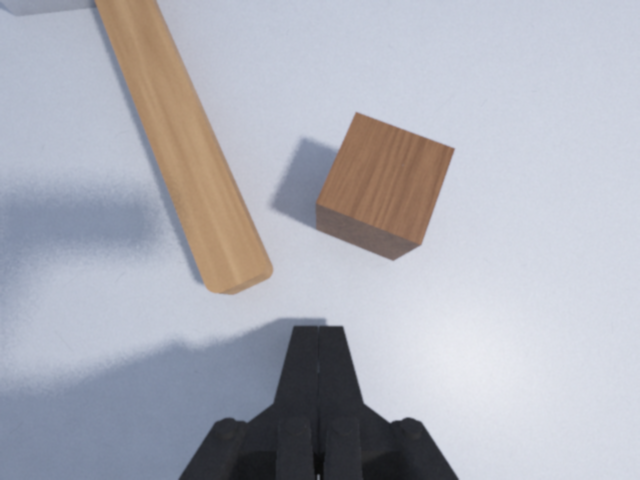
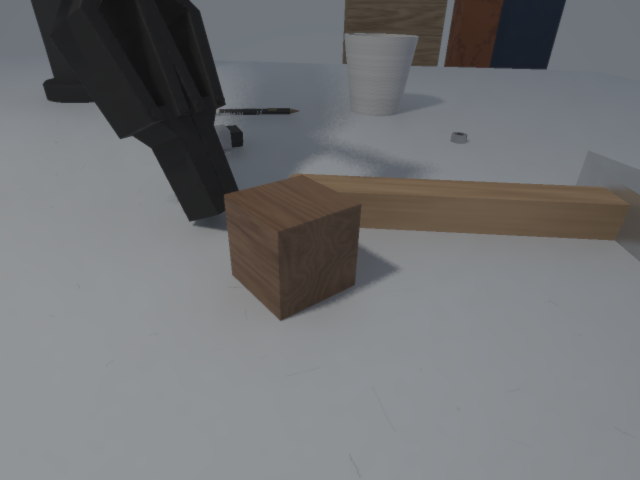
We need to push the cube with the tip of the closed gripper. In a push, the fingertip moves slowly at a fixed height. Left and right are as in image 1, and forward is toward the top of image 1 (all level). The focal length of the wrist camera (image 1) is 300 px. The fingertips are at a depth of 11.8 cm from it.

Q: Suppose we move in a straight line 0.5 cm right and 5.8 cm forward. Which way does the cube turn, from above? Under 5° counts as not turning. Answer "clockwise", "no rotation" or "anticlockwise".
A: clockwise

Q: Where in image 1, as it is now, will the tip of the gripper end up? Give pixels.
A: [329, 212]

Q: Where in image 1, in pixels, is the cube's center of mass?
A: [376, 194]

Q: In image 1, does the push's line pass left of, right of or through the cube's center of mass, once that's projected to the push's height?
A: Left of it
